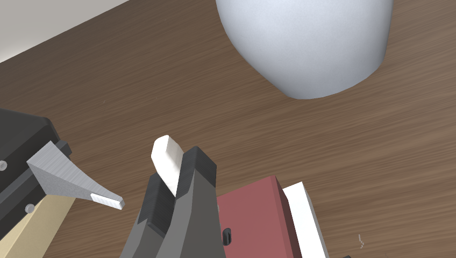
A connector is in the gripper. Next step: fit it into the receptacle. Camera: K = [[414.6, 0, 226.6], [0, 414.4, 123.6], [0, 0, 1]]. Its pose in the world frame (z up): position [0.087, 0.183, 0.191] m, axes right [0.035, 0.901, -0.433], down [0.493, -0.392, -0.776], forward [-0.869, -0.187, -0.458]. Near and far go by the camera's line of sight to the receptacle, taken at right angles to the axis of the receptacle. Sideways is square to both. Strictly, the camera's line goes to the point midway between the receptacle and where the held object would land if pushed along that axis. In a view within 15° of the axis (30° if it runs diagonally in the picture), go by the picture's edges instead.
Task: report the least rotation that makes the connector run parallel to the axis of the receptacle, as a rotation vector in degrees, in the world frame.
[1, -2, 0]
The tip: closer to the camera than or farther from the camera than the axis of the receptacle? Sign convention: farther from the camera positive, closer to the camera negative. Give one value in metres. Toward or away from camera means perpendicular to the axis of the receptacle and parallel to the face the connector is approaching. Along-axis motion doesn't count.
0.0009
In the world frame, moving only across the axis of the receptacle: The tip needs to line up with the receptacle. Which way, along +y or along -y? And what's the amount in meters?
+y, 0.0019 m
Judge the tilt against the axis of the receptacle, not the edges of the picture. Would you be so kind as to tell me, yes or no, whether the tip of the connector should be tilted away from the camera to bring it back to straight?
No
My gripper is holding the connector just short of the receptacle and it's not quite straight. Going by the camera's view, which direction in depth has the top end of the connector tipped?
Toward the camera
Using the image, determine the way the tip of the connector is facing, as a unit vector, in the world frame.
[-0.04, -0.01, -1.00]
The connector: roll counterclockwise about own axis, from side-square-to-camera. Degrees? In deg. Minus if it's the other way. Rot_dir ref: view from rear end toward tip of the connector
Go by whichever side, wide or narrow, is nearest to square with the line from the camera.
-25.9
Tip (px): (218, 231)
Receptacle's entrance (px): (226, 236)
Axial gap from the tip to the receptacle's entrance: 0.0041 m
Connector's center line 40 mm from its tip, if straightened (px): (169, 159)
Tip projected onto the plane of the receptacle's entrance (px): (222, 237)
